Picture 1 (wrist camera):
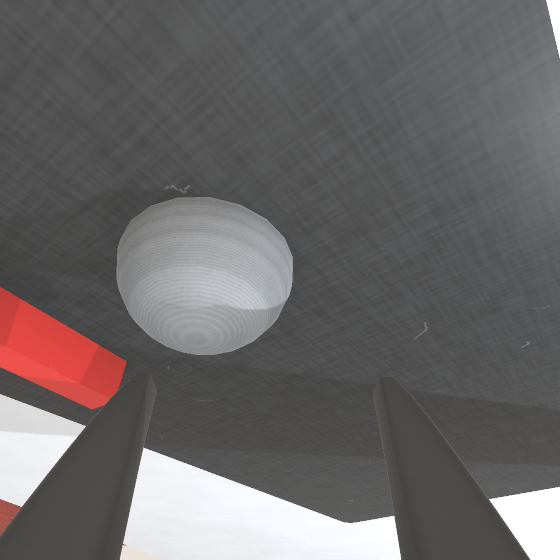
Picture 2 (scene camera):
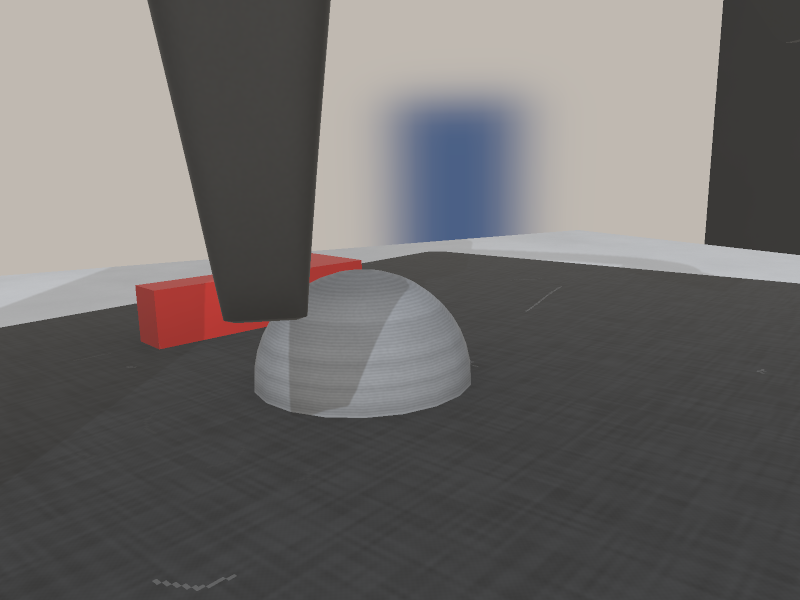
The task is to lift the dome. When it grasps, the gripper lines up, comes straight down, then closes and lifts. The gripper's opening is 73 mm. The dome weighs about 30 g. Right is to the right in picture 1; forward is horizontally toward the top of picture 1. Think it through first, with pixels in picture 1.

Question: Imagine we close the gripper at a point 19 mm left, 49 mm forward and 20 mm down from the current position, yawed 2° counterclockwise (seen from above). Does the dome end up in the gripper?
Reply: Open fingertips: (59, 230) and (325, 229)
Their height above the table: 11 mm
Way in: clear.
The fingers overlap it by 11 mm from their tips.
They meet a corner or a slope.
That's too steep for friction to hold.
Answer: No.
